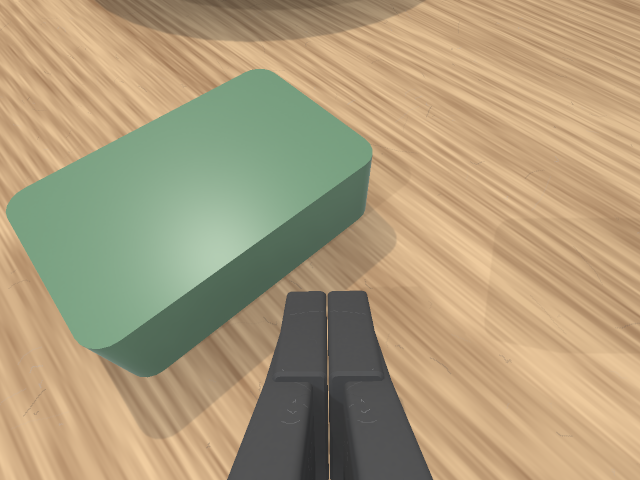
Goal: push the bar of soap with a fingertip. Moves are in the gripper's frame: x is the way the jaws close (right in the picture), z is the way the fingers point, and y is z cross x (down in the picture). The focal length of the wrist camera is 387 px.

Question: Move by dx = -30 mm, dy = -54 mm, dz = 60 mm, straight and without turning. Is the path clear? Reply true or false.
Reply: false
